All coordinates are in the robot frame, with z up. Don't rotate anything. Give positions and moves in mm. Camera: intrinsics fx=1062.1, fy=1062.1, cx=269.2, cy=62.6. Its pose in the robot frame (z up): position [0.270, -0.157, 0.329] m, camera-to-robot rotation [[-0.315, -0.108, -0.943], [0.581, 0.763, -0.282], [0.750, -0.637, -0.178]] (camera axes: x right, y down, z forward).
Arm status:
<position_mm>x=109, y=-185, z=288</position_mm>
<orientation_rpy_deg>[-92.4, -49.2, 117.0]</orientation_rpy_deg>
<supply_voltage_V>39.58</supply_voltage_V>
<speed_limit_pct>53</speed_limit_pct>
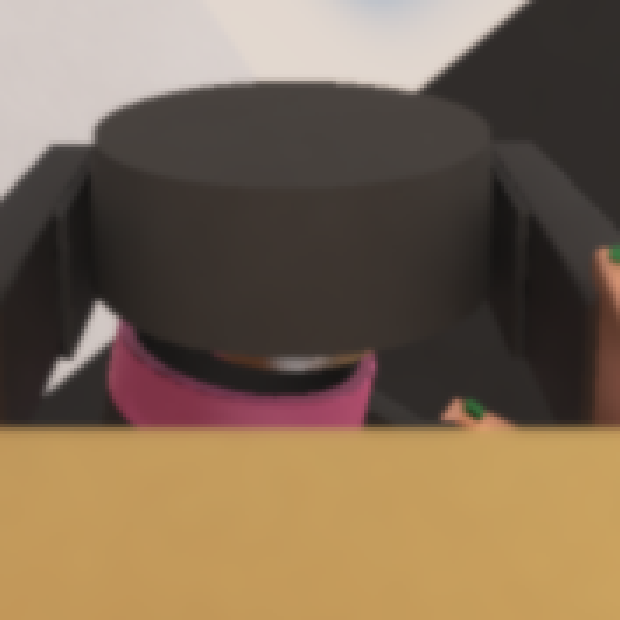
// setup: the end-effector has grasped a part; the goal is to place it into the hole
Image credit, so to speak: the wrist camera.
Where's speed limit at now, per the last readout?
53%
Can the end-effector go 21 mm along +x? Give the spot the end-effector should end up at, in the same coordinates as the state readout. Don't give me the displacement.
x=130, y=-185, z=288
